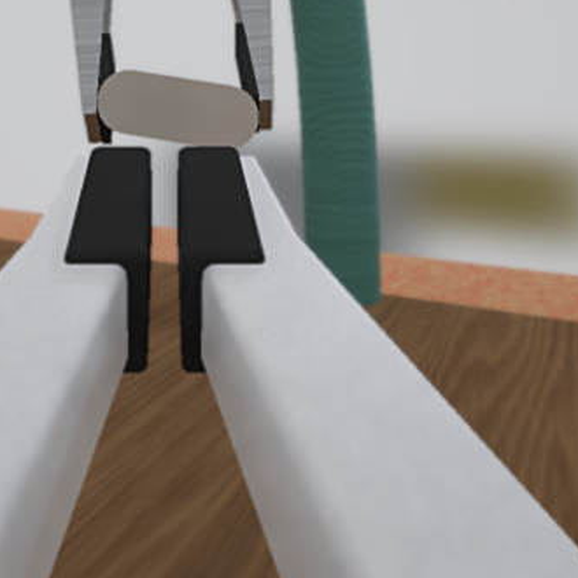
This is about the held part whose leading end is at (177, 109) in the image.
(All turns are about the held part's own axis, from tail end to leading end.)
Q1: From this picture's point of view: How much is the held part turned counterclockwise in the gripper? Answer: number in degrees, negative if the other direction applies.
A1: -13.4
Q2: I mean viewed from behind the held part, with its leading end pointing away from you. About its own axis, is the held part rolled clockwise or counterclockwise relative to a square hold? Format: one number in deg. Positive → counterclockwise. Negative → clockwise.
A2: 13.4
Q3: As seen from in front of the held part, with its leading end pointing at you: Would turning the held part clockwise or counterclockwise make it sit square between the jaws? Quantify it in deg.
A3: counterclockwise, 13.4°
